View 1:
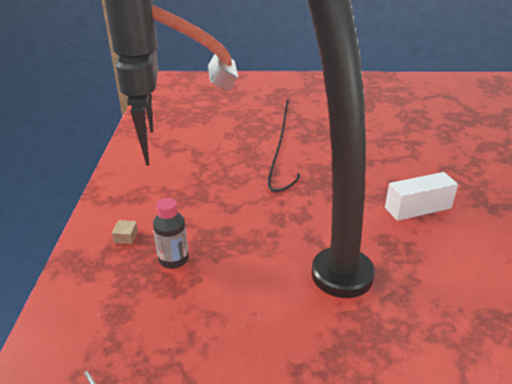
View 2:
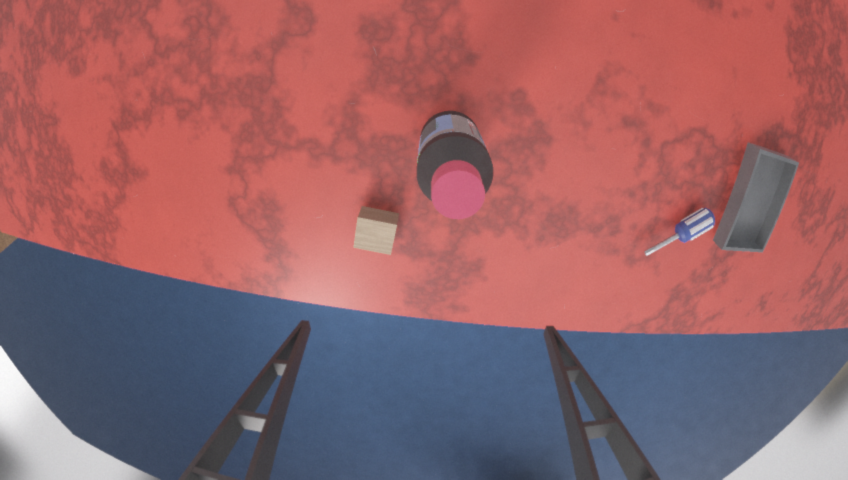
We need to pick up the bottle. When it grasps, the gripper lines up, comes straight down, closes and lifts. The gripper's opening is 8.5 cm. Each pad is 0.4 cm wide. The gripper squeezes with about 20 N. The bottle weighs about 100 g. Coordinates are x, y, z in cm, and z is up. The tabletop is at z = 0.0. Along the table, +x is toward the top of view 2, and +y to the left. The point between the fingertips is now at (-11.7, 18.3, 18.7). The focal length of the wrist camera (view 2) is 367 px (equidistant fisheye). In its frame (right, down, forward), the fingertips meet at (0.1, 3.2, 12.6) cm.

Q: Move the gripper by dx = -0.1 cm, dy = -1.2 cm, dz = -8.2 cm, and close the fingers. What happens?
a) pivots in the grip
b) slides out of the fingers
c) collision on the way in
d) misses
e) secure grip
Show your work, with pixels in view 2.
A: Open fingertips: (373, 219) and (529, 222)
Their height above the table: 10.5 cm
Way in: clear.
Between the pads: nothing. They close 0.1 cm short of it.
Answer: d
